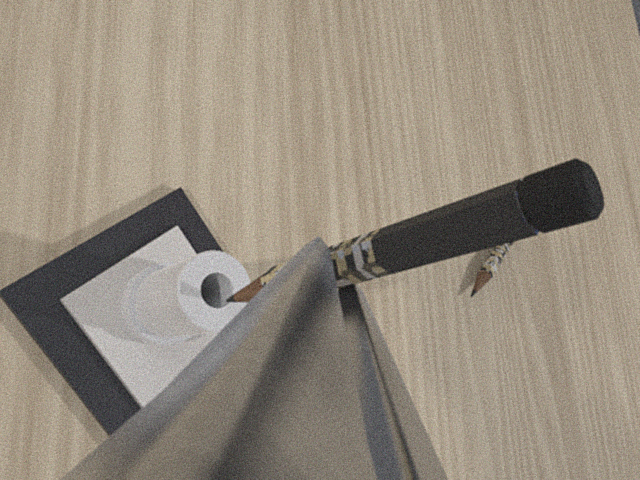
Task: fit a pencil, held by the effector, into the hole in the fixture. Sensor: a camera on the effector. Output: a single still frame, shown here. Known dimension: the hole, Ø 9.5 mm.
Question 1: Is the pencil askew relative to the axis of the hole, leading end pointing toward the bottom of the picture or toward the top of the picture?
down

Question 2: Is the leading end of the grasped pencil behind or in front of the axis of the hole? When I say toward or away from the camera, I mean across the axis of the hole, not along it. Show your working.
Leading end at (227,300), hole at (217,290)
Gap along the axis ≈ 2.0 mm
Pushed straight in, it lands at (223,301)
Its miss has a component of 3.9 px away from the viewer
Scale that way ≈ 3.44 px/mm
Offset = 3.9 / 3.44 = 1.1 mm
Answer: behind

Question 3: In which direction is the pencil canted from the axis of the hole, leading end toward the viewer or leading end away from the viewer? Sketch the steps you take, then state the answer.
Leading end at (227,300)
50 mm back along its center line: (372,255)
If it were straight, that would be at (359,271)
The difference has a component of 17.4 px away from the viewer
At about 3.74 px/mm, that's 17.4 / 3.74 = 4.7 mm
Its tail end leans asin(4.7 / 50) = 5° that way, so its leading end points toward the viewer
Answer: toward
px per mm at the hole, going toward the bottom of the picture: 3.8
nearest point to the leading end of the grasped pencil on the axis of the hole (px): (220,289)
